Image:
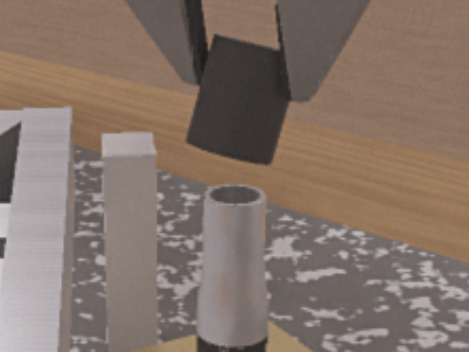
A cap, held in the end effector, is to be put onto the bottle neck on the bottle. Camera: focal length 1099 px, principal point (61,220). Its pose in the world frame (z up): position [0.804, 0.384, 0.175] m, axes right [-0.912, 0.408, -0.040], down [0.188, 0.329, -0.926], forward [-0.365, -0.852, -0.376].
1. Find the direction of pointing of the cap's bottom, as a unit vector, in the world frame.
[0.31, 0.03, -0.95]

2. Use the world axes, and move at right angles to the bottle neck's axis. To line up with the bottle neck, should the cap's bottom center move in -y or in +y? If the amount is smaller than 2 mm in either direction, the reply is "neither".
neither

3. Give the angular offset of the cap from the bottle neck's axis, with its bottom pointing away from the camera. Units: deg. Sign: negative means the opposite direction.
-12

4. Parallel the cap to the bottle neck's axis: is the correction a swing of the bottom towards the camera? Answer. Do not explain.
No

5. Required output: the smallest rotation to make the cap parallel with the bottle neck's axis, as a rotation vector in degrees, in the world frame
[-2, 18, 0]

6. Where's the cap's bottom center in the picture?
(228,152)

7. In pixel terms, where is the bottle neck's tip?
(234,194)

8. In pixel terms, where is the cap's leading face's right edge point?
(271,163)

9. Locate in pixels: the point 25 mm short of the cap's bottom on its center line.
(256,52)

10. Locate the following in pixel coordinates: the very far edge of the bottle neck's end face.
(234,184)

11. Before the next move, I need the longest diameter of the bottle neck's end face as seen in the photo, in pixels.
63 px

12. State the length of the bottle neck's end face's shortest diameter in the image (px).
22 px

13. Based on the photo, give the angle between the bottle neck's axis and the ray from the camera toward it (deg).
69 degrees

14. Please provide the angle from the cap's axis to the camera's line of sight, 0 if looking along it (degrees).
83 degrees

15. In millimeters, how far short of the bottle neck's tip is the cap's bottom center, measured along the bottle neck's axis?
11.1 mm

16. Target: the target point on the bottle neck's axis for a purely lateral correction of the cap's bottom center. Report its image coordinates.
(235,152)

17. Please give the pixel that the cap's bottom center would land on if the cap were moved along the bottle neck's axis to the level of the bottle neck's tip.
(227,194)
